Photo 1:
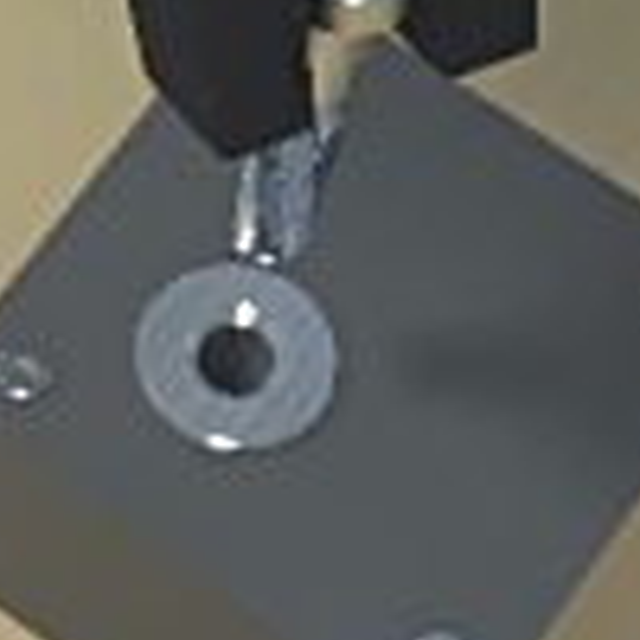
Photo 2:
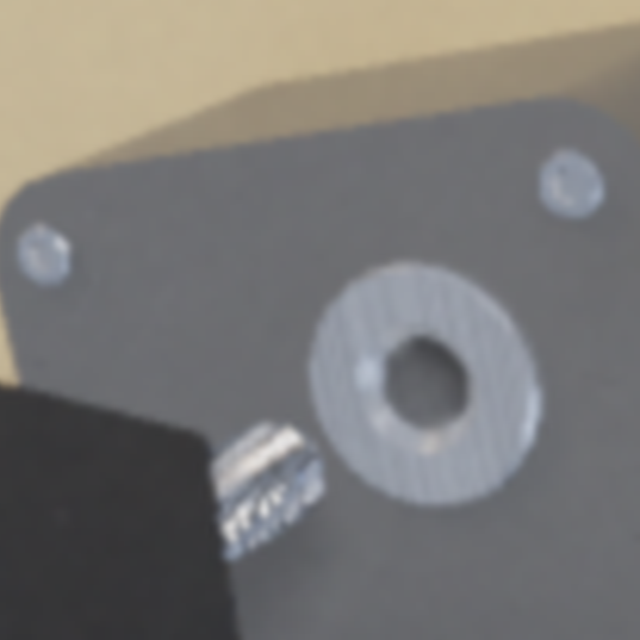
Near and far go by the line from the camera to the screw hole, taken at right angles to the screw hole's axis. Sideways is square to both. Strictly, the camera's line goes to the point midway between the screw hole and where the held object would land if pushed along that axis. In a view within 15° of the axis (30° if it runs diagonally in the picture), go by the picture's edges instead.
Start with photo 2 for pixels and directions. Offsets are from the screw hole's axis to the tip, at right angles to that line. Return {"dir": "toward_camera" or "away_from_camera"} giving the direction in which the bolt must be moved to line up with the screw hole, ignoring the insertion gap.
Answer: {"dir": "away_from_camera"}
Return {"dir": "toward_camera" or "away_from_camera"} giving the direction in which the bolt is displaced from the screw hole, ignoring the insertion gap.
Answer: {"dir": "toward_camera"}
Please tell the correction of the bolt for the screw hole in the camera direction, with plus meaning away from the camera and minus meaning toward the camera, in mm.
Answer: +2.1 mm
